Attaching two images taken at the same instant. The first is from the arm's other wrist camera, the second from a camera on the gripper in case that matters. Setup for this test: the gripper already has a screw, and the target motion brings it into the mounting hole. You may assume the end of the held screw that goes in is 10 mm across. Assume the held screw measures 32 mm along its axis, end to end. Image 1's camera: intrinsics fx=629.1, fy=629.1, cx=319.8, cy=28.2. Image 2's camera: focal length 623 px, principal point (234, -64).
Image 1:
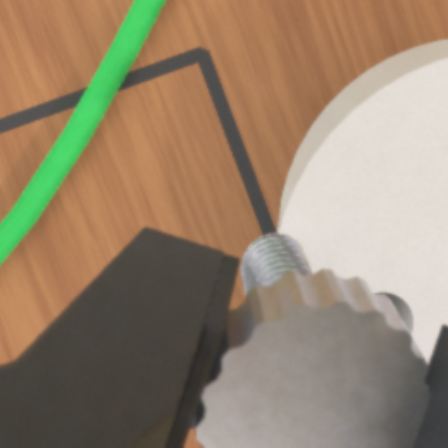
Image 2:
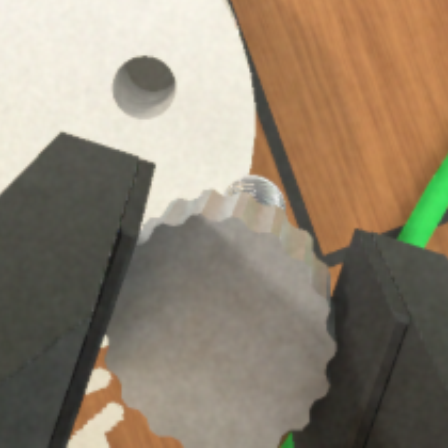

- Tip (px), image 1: (273, 263)
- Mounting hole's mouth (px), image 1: (382, 322)
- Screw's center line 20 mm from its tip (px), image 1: (297, 342)
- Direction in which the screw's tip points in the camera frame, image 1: [-0.21, -0.11, 0.97]
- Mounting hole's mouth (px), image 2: (144, 87)
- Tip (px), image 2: (254, 206)
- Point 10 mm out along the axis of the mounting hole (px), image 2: (137, 104)
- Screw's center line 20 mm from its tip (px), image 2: (233, 272)
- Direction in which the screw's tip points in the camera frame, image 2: [0.15, 0.03, 0.99]
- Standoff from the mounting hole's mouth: 11.0 mm
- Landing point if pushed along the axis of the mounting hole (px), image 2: (249, 177)
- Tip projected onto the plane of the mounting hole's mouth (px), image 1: (276, 234)
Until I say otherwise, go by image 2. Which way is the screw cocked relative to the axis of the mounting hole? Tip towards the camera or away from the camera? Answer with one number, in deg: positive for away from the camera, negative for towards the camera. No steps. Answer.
2
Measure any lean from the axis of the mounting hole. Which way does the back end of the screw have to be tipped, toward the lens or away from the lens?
Away from the lens
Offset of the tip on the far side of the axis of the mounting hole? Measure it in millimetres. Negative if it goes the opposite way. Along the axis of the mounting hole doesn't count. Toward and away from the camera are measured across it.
14.2
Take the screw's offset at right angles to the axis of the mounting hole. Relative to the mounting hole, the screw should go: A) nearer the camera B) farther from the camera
A
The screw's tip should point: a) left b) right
a
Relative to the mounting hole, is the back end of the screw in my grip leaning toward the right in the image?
No
